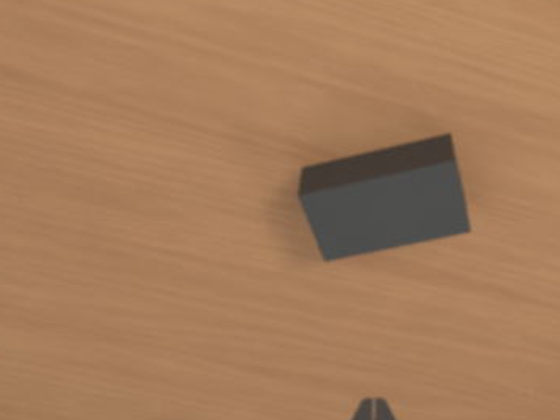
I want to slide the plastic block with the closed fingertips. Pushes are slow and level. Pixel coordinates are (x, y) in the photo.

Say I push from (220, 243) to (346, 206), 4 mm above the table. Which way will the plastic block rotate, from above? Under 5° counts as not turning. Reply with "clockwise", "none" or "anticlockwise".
none
